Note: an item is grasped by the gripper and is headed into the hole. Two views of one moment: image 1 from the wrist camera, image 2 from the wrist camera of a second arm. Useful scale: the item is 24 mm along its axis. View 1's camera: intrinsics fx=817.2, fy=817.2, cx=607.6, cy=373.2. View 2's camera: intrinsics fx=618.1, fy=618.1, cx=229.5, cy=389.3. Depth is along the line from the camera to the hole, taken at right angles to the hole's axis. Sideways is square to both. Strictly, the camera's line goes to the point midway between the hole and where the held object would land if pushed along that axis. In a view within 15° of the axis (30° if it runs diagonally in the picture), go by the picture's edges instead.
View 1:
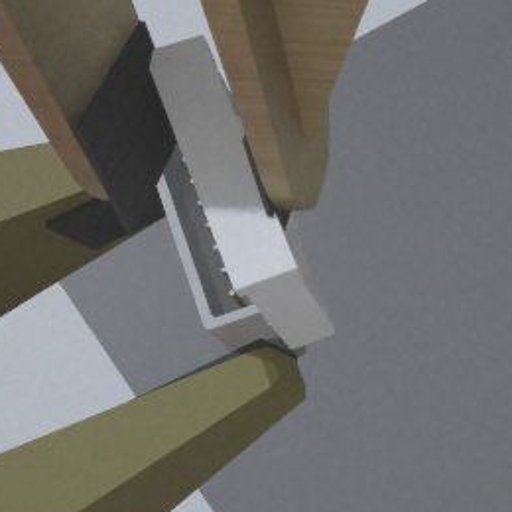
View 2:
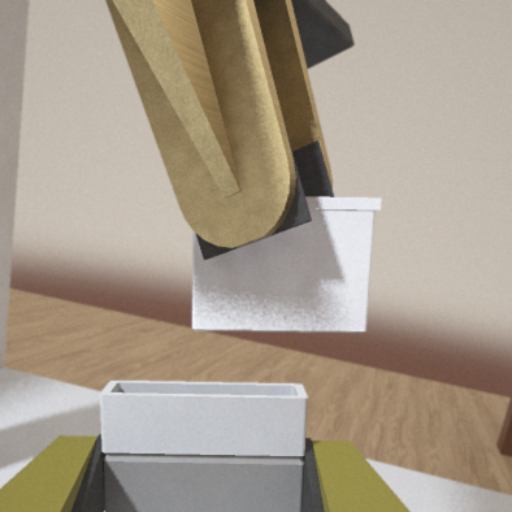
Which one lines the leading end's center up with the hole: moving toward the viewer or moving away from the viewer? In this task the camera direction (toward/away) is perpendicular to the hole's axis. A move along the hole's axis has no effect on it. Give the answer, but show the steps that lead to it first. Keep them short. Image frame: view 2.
View 2: leading end at (278, 328), hole at (204, 389)
View 1: leading end at (275, 245), hole at (204, 220)
Let g be the gap along the axis, d the offset away from view 2's camera, and s the offset to the right in view 2
s ≈ 13.3 mm
In view 2 it looks 11.6 mm out along the axis: 0.97 g + 0.25 d - 0.02 s = 11.6
In view 1 it looks 5.6 mm across the axis (right is positive): 0.96 d - 0.29 s = 5.6
Solving: g = 9.7 mm, d = 9.9 mm
Answer: Toward
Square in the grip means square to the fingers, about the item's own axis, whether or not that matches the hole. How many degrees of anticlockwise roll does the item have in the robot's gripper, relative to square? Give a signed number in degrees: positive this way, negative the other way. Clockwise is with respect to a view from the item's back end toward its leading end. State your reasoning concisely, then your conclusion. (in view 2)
Across its leading end, its midline runs from (193, 327) to (362, 329)
Square in the fingers, that would run from (203, 322) to (362, 336)
So it's rolled about 26° anticlockwise
Answer: 26
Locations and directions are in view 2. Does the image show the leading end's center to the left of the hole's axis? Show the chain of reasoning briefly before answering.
Leading end at (278, 328), hole at (204, 389)
Gap along the axis ≈ 9.6 mm
Pushed straight in, it lands at (276, 377)
Its miss has a component of 71.1 px to the right
Scale that way ≈ 5.35 px/mm
Offset = 71.1 / 5.35 = 13.3 mm
Answer: No
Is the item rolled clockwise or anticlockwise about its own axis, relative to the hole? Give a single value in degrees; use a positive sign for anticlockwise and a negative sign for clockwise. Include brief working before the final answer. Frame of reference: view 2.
Across its leading end, its midline runs from (193, 327) to (362, 329)
Matched to the hole, that would run from (193, 327) to (363, 330)
So it's rolled about 1° anticlockwise
Answer: 1
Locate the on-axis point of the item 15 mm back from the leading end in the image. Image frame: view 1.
(242, 194)
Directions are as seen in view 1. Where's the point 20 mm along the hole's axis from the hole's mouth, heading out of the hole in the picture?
(150, 150)
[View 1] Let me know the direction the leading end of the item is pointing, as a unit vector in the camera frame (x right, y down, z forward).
[-0.10, 0.29, 0.95]
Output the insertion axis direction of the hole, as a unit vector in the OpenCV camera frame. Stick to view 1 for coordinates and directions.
[-0.10, 0.29, 0.95]
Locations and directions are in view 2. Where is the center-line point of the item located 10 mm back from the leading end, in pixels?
(280, 275)
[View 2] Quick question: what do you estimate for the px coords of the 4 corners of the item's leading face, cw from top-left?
(194, 324), (359, 327), (366, 332), (192, 330)
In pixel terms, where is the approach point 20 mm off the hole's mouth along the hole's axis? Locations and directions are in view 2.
(205, 276)
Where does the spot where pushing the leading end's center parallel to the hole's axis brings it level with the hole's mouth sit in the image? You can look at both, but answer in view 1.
(292, 272)
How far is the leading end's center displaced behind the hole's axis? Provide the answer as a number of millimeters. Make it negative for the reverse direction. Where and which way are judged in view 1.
-15.4
